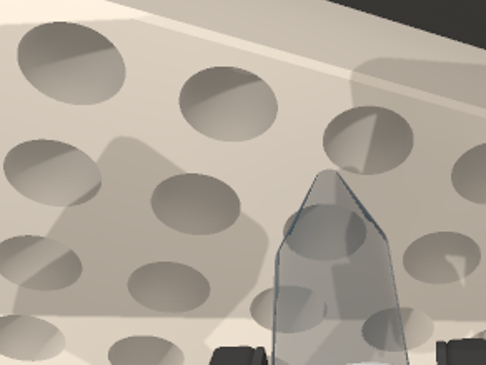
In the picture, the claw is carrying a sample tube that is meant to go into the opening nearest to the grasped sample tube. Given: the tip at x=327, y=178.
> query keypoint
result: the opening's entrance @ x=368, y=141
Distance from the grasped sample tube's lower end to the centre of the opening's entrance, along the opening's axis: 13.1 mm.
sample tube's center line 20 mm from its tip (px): x=333, y=256
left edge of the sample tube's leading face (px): x=315, y=179
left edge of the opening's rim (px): x=322, y=140
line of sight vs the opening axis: 44°
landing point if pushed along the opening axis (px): x=332, y=137

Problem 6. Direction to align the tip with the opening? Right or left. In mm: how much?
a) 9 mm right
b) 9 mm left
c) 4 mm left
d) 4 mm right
a

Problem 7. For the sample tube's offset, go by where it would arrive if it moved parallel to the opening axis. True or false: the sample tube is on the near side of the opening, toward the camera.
True

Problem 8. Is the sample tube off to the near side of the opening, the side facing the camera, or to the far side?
near

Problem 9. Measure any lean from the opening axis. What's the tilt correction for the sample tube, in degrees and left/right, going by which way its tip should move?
8° right

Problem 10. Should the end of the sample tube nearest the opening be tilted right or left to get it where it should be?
right
